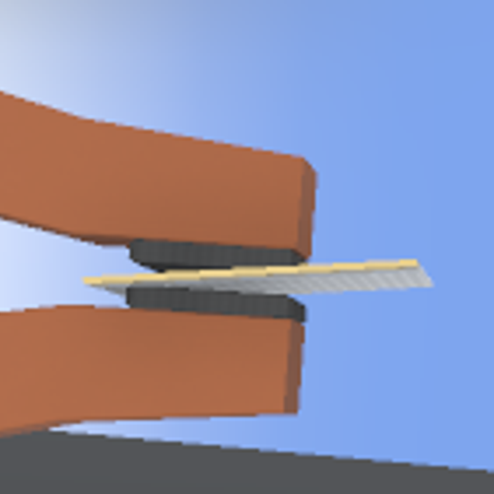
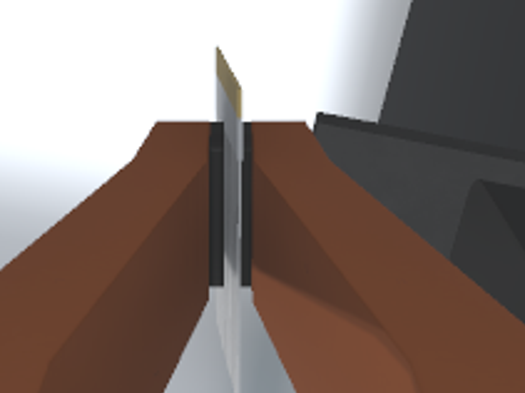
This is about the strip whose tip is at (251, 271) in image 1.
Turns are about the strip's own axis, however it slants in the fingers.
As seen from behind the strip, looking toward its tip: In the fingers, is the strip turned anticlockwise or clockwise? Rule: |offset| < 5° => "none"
clockwise
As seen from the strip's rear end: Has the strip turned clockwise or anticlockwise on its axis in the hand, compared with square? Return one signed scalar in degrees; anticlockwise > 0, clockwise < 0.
-7
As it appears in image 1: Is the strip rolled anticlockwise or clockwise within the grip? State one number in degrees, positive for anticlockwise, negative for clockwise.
7
